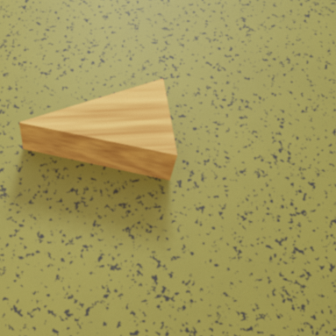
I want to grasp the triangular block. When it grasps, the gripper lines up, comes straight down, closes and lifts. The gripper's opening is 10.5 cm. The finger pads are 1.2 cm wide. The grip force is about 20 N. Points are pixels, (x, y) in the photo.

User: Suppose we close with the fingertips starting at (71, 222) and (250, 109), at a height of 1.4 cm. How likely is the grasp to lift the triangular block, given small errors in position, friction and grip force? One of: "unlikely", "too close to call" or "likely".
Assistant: too close to call
